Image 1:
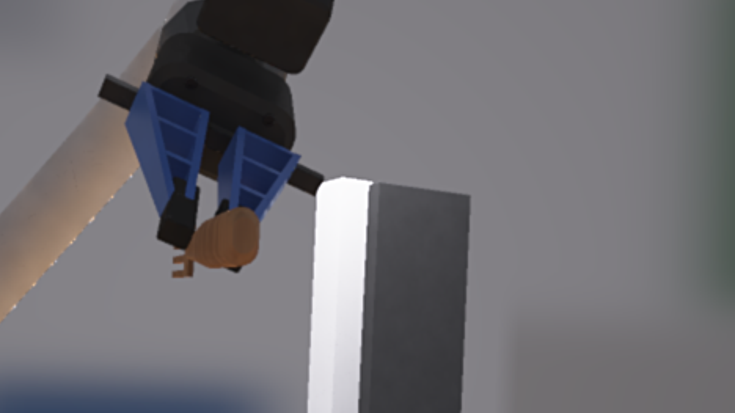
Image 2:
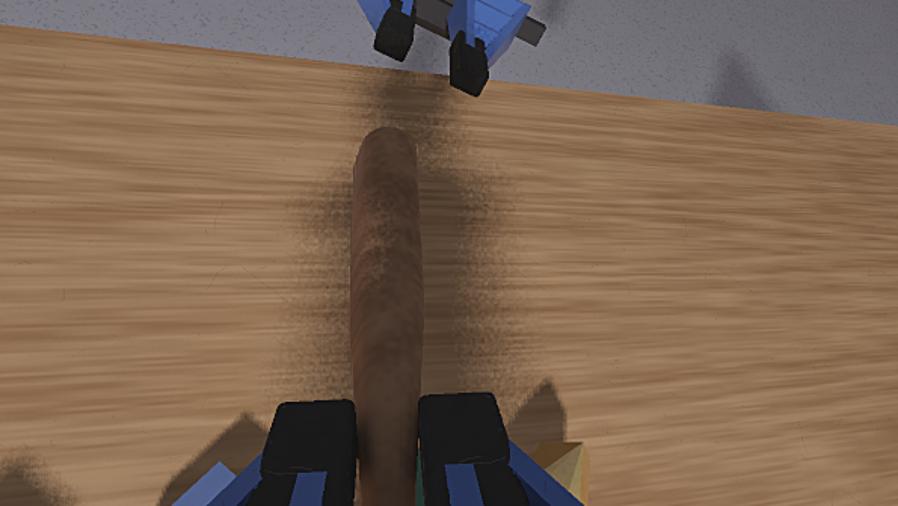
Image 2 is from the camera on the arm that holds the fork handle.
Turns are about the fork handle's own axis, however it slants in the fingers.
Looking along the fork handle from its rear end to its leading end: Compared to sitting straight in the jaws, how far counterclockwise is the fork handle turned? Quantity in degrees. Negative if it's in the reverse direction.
-19

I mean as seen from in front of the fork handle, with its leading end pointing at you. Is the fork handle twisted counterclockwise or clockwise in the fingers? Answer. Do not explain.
counterclockwise
